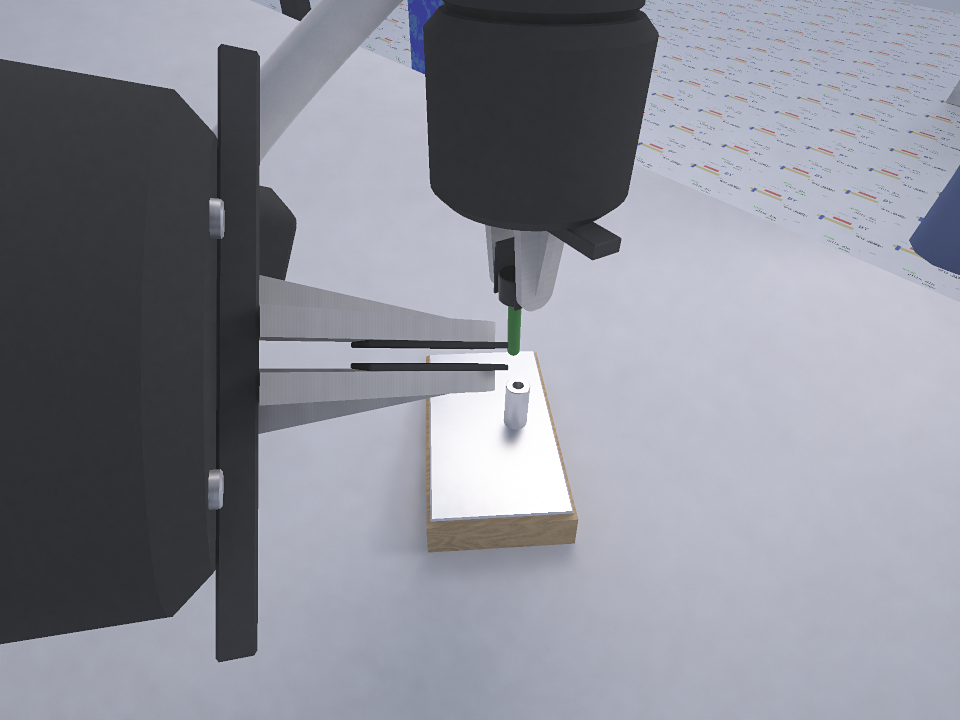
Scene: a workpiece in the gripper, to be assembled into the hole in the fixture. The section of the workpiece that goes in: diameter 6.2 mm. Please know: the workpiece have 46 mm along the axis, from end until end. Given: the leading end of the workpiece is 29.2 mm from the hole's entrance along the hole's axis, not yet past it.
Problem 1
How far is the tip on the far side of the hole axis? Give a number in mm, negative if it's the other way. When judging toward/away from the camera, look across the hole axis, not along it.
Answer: -10.1
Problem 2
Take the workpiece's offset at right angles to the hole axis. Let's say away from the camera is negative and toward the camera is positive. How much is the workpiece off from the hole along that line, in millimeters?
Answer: +10.1 mm
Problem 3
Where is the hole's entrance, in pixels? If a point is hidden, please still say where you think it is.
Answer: (518, 385)
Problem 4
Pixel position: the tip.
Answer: (513, 354)
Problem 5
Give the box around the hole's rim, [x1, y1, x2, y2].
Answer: [512, 381, 524, 389]
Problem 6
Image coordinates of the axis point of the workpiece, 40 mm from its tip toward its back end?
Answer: (515, 284)
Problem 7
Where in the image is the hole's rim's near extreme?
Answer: (517, 389)
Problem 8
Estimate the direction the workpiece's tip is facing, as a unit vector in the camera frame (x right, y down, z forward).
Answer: [0.02, 0.76, 0.65]
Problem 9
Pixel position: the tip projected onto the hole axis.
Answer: (521, 342)
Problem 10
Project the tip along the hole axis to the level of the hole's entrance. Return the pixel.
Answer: (510, 397)
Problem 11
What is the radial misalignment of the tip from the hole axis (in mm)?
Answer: 10.8 mm
